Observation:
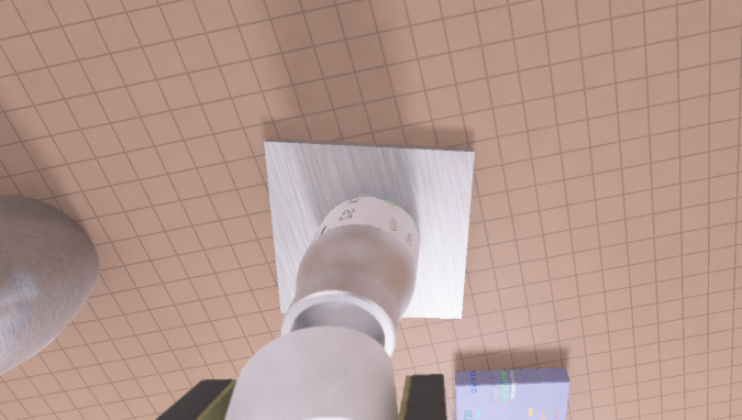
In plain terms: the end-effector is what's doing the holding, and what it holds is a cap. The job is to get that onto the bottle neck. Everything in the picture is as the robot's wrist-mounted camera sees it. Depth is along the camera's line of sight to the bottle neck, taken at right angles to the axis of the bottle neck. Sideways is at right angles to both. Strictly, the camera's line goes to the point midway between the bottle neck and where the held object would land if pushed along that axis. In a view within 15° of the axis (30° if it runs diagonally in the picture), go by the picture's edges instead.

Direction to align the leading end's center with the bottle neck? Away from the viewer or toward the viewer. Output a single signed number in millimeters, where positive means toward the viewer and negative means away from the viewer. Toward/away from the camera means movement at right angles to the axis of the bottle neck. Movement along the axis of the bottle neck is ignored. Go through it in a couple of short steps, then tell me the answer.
Leading end at [318, 386], bottle neck at [337, 339]
Gap along the axis ≈ 20.8 mm
Pushed straight on, it lands at [336, 334]
Its miss has a component of 5.0 px toward the viewer
Scale that way ≈ 2.24 px/mm
Offset = 5.0 / 2.24 = 2.2 mm
So: -2.2
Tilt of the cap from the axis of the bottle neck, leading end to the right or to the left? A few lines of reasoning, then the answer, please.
Leading end at [318, 386]
10 mm back along its center line: [315, 417]
If it were straight, that would be at [307, 417]
The difference has a component of 7.2 px to the right
At about 3.61 px/mm, that's 7.2 / 3.61 = 2.0 mm
Its rear end leans asin(2.0 / 10) = 12° that way, so its leading end points to the left
So: left
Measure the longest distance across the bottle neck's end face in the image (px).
112
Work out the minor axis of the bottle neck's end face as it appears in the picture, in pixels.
87
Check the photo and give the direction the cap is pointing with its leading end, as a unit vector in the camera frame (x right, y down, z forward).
[-0.24, -0.32, 0.92]
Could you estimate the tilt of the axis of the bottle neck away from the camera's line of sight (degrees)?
46
